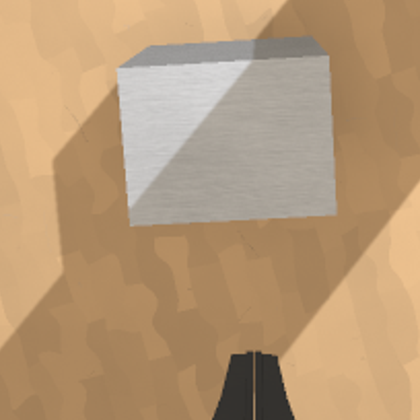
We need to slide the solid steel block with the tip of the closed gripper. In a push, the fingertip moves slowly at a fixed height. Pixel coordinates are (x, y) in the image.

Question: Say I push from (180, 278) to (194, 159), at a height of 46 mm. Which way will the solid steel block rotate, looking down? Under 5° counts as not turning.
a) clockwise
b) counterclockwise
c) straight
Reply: a
